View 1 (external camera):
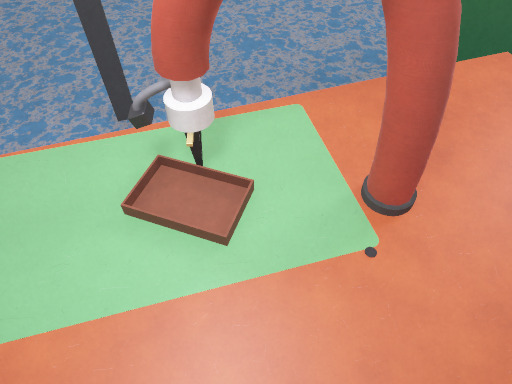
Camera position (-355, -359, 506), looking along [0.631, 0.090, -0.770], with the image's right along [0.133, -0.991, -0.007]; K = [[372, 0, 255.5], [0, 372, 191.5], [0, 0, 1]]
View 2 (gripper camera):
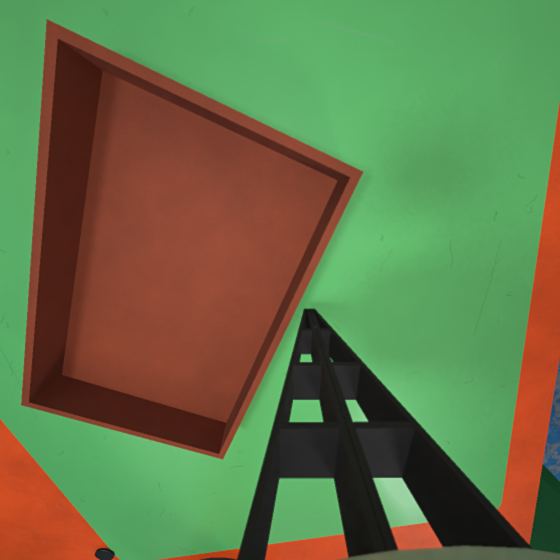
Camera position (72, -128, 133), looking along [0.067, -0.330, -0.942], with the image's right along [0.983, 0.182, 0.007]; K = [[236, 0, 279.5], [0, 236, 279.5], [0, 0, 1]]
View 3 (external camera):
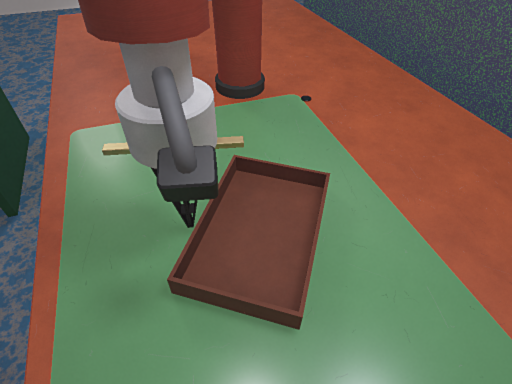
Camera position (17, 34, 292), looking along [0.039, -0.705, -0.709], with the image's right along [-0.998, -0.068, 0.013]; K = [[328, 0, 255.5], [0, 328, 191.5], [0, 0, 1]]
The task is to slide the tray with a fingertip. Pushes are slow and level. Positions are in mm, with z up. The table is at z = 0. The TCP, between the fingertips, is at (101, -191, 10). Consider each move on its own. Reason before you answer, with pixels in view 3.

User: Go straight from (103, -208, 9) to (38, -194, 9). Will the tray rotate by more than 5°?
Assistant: Center of mass: (260, 229)
Path: (192, 212) to (248, 225)
The line of the push goes through the center of mass.
That leaves almost no lever to turn it.
Answer: No

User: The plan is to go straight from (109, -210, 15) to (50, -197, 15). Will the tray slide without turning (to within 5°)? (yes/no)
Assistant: Center of mass: (260, 229)
Path: (187, 207) to (237, 219)
Looking along the push, its line passes 1 mm left of the center of mass.
That leaves almost no lever to turn it.
Answer: yes

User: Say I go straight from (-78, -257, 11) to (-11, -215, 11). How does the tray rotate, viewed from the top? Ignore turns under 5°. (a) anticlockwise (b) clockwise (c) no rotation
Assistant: Center of mass: (260, 229)
Path: (347, 190) to (292, 212)
Looking along the push, its line passes 1 mm right of the center of mass.
The fingertip meets that side 44° from head-on, so it slides along it, and the force ends up right of the center of mass.
That turns it counterclockwise.
Answer: a

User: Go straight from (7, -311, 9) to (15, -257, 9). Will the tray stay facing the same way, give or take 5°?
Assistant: Center of mass: (260, 229)
Path: (278, 159) to (271, 186)
The line of the push goes through the center of mass.
That leaves almost no lever to turn it.
Answer: Yes

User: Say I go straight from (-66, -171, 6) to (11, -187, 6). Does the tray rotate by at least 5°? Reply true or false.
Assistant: Center of mass: (260, 229)
Path: (344, 250) to (272, 233)
Looking along the push, its line passes 1 mm left of the center of mass.
That leaves almost no lever to turn it.
Answer: false

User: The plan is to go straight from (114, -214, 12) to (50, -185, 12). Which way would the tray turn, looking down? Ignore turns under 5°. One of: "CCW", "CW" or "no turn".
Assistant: Center of mass: (260, 229)
Path: (183, 206) to (236, 229)
Looking along the push, its line passes 16 mm right of the center of mass.
Pushing on the right turns it counterclockwise.
Answer: CCW
